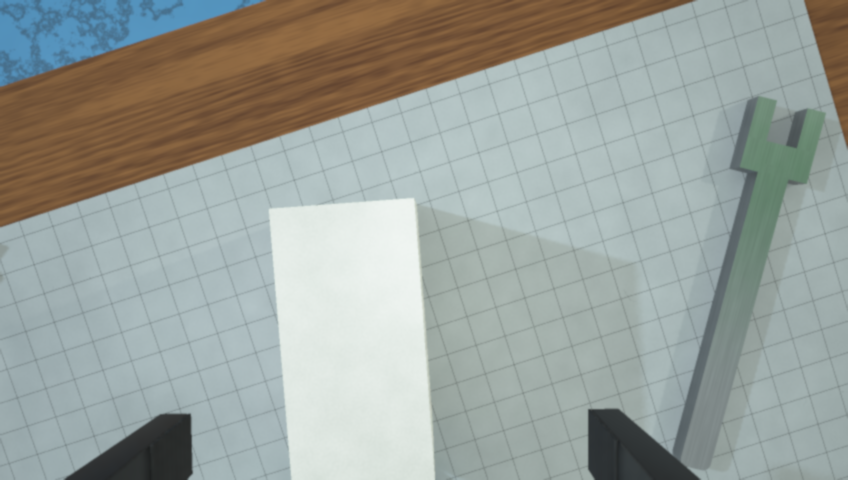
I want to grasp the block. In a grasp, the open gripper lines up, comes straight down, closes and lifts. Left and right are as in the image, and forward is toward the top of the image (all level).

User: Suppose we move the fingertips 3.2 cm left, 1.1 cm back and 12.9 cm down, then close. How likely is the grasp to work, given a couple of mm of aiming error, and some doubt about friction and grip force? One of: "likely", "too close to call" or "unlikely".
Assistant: likely
